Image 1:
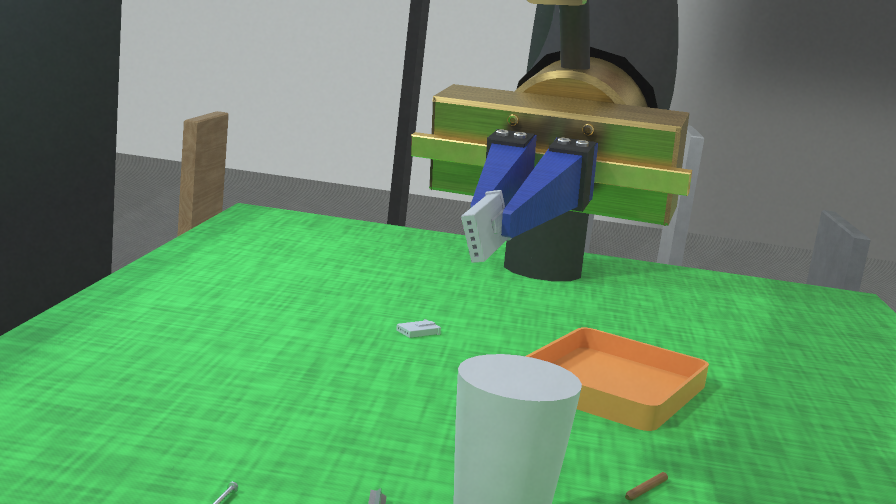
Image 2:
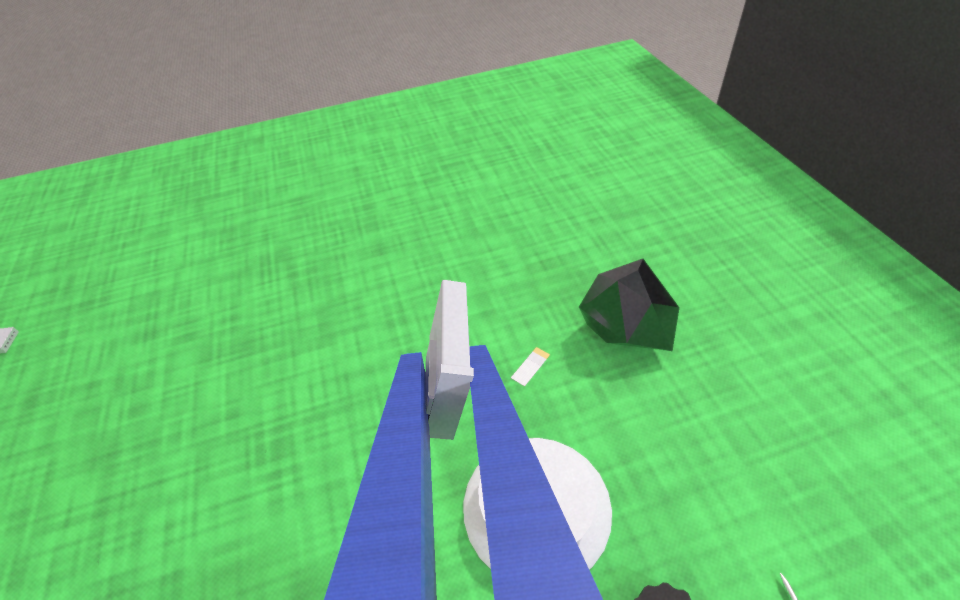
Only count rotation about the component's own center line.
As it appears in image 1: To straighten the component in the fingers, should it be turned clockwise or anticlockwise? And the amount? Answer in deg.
clockwise, 16°

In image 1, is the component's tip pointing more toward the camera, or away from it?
toward

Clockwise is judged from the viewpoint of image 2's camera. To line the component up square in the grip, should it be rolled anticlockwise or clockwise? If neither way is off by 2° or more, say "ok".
anticlockwise

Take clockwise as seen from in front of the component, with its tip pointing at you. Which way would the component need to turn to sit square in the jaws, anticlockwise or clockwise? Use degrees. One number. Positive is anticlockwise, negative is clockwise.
-16

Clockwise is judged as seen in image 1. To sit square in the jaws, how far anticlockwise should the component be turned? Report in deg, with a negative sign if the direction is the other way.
-16
